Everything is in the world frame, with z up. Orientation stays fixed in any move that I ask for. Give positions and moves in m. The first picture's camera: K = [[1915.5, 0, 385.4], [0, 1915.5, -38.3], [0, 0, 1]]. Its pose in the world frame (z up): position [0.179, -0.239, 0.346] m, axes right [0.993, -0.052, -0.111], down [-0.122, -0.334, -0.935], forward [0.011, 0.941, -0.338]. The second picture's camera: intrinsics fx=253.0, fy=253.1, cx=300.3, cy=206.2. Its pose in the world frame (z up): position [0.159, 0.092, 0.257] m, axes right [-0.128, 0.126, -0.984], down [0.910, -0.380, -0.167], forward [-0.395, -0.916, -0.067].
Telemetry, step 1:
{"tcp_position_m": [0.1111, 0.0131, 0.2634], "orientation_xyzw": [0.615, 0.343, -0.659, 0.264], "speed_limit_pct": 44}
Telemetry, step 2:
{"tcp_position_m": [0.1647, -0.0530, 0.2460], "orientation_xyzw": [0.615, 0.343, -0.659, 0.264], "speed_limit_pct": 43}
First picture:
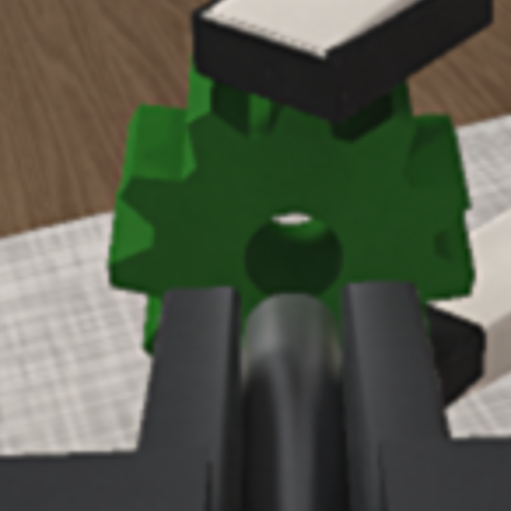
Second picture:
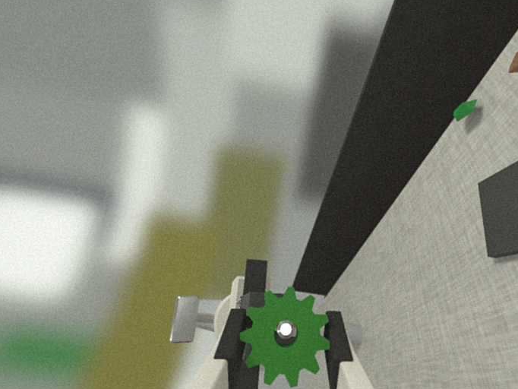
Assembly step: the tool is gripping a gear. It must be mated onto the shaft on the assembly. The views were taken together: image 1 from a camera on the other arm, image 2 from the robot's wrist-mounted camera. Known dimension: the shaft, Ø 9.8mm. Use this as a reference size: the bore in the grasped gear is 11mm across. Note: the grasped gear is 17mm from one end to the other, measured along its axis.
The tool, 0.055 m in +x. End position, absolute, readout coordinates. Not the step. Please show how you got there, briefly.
Now at [0.1647, -0.0530, 0.2460]
Move by [0.0550, 0.0000, 0.0000]
x: 0.1647 + 0.0550 = 0.2197
y: -0.0530 + 0.0000 = -0.0530
z: 0.2460 + 0.0000 = 0.2460
=> [0.2197, -0.0530, 0.2460]
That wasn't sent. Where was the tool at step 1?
[0.1111, 0.0131, 0.2634]
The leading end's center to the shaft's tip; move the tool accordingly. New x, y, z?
[0.1643, -0.0649, 0.2451]
